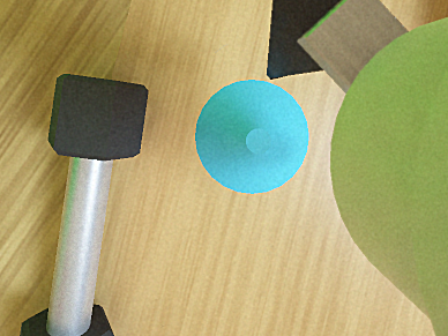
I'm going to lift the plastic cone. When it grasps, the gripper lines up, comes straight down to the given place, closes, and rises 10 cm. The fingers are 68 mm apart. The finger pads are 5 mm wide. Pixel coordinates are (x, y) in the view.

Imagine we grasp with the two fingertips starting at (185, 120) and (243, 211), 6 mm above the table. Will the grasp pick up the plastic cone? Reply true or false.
false
